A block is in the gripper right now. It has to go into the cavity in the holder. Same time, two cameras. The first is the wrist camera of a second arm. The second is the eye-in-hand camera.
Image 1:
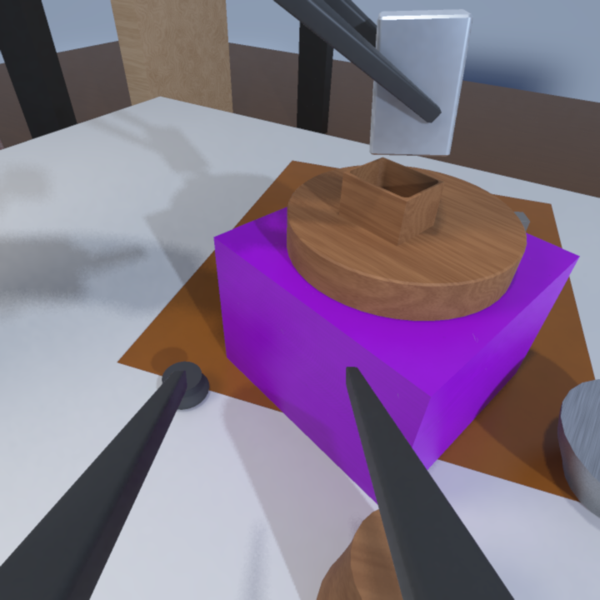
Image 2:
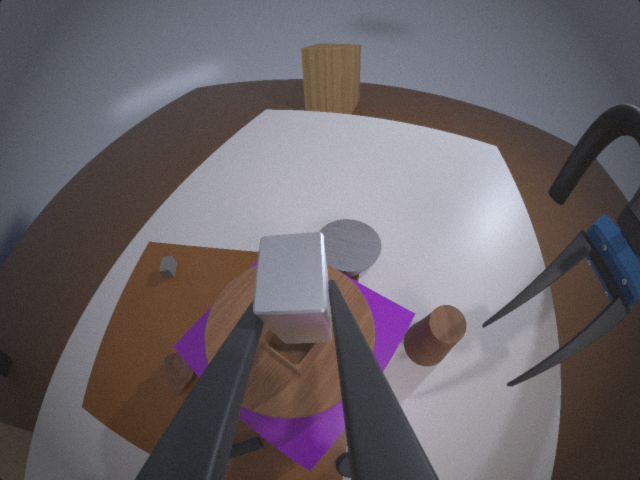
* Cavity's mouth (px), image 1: (393, 176)
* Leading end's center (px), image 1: (408, 146)
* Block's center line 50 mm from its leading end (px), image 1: (422, 22)
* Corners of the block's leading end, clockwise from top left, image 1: (373, 137), (442, 138), (447, 156), (371, 154)
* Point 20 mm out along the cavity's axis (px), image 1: (400, 138)
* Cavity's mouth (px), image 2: (296, 330)
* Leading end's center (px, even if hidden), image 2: (306, 313)
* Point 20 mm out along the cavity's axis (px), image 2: (292, 318)
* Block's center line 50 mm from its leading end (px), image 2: (290, 273)
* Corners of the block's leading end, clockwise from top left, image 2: (285, 287), (327, 285), (330, 340), (284, 342)
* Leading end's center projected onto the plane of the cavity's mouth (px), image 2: (309, 324)
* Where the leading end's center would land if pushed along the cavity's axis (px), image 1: (400, 184)

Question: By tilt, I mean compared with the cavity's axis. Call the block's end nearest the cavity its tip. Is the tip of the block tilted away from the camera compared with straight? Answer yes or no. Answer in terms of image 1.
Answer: no

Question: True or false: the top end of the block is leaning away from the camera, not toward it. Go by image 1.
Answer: True

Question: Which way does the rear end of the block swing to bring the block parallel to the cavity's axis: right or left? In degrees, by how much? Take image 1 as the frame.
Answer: Right, 5°

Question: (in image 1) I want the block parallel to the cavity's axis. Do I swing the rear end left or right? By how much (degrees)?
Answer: Right, 5°

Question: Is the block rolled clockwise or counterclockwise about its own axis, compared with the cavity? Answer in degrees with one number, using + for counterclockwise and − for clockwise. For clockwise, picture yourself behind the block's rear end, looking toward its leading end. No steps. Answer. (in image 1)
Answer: 38

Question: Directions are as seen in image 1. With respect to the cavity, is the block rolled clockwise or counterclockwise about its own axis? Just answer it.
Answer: Counterclockwise

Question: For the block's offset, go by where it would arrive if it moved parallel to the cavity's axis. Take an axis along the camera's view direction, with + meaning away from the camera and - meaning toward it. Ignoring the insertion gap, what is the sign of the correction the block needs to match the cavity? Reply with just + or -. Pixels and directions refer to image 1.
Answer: +

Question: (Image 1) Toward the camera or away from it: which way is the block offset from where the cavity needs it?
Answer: Toward

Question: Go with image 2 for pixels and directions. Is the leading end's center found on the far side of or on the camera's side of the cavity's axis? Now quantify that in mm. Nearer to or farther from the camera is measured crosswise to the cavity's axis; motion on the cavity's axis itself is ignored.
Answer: Far side, 1.3 mm

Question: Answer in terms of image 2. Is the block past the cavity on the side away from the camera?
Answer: Yes

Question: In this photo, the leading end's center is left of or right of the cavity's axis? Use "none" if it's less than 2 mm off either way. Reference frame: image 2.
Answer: Right

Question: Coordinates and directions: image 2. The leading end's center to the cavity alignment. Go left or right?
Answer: Left
